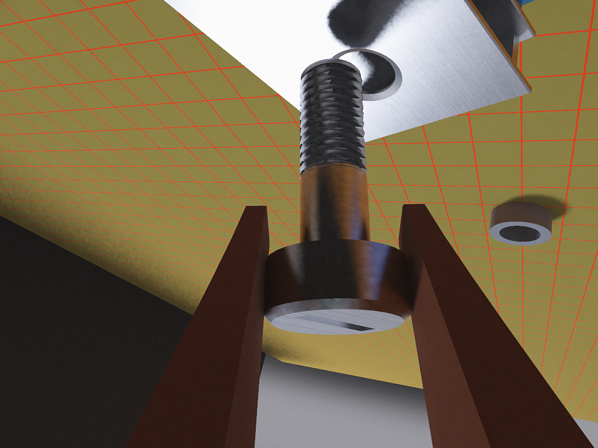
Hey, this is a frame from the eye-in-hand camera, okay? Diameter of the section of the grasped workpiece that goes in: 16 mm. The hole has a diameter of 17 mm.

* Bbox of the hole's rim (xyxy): [333, 54, 394, 96]
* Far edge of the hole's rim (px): (358, 95)
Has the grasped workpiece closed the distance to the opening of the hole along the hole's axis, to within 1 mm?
No
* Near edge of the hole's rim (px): (369, 55)
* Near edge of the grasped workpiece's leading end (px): (334, 58)
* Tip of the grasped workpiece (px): (330, 77)
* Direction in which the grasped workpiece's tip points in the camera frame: [0.00, -0.93, 0.38]
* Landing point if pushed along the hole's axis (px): (337, 51)
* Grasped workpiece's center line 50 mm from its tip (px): (335, 266)
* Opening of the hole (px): (363, 76)
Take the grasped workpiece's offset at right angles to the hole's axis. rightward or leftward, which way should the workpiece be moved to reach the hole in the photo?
rightward
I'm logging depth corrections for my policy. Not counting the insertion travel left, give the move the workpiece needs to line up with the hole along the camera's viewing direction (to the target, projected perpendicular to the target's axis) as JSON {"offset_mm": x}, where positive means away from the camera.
{"offset_mm": 7}
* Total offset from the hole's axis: 11 mm
